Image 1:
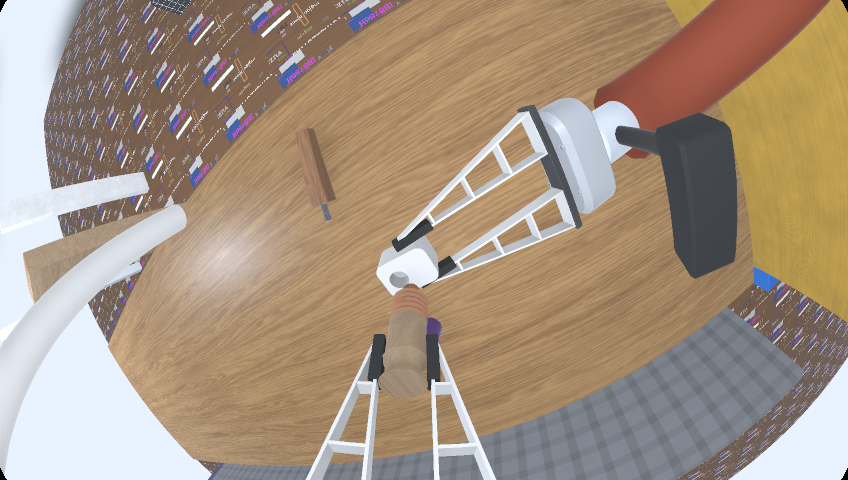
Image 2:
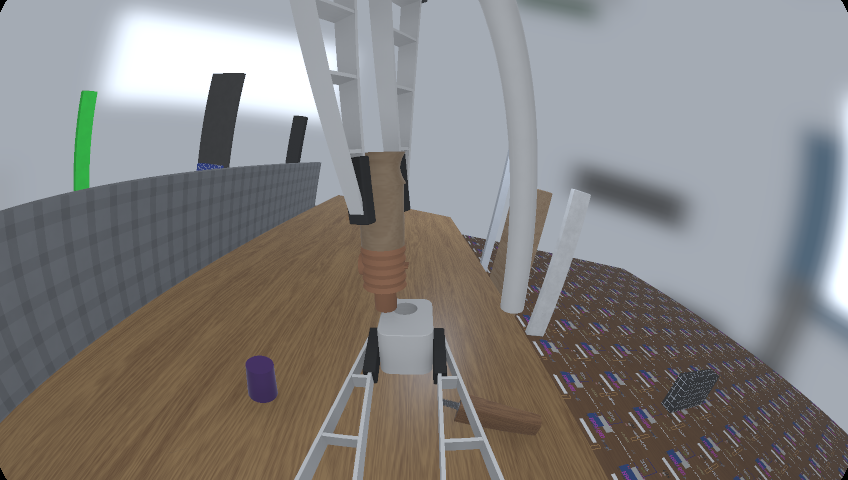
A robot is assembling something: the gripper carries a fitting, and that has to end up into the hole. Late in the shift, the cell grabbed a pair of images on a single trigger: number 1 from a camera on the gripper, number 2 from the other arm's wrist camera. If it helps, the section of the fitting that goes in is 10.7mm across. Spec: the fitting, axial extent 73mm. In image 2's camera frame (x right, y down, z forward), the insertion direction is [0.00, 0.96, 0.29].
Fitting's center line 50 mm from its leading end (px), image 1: (406, 347)
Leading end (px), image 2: (386, 307)
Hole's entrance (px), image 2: (405, 308)
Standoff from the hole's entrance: 2.2 mm
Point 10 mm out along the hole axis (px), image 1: (397, 288)
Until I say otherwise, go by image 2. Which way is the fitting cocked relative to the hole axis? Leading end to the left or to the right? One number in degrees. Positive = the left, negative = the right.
0
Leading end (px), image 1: (411, 290)
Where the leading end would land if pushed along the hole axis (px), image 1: (411, 288)
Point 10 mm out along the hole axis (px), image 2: (404, 290)
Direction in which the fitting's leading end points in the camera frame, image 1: [0.01, -0.42, 0.91]
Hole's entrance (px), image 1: (399, 279)
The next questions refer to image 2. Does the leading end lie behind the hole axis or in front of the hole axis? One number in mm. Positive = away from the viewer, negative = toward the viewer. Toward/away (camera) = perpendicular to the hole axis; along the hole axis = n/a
-2.2
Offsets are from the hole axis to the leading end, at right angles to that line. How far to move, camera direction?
2.2 mm away from the camera.
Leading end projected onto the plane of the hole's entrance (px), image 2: (386, 311)
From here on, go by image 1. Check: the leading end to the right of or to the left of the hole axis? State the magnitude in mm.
Right, 8.0 mm
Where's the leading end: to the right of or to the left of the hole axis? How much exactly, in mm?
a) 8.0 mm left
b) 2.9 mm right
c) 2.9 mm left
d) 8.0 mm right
d
